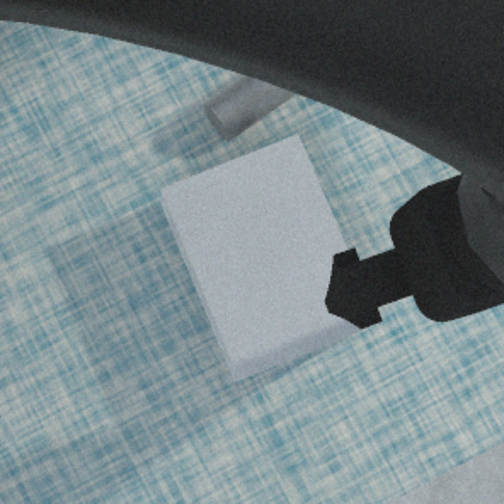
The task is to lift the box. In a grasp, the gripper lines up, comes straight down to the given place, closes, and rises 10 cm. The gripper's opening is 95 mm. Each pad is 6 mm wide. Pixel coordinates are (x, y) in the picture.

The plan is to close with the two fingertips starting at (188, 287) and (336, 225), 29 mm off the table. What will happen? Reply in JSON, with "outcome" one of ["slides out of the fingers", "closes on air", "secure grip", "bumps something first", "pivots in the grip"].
{"outcome": "secure grip"}
